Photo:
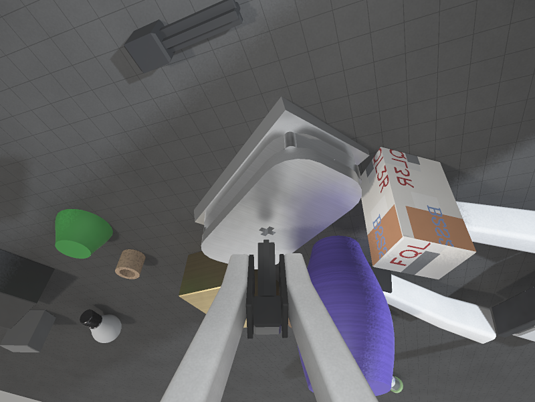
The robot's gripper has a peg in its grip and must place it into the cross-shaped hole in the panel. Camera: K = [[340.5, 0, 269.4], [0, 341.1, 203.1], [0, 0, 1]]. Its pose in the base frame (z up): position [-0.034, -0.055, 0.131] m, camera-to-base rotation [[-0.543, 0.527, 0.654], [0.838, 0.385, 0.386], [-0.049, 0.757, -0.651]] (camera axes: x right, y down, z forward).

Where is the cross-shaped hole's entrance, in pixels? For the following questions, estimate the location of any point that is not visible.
[267, 231]

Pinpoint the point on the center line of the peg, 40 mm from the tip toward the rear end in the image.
[267, 324]

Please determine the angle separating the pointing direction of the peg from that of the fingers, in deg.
24°

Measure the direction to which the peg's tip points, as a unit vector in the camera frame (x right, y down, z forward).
[-0.02, -0.78, 0.62]

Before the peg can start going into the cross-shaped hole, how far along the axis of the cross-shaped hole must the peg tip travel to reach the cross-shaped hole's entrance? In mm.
7 mm

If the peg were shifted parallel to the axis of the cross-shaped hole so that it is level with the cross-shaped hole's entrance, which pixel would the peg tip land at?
[266, 230]

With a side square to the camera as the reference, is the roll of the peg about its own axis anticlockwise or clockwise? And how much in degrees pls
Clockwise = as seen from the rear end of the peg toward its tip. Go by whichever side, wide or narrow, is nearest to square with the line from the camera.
0°

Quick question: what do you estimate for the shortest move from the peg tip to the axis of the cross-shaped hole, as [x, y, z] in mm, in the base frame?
[0.0, 0.8, -0.1]

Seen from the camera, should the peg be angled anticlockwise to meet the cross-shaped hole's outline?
No

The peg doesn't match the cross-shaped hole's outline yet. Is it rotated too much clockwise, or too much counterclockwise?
It's rotated too much counterclockwise.

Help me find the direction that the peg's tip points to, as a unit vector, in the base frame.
[0.00, -0.08, -1.00]

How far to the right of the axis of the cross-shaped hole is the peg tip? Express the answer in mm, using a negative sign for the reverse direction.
-1
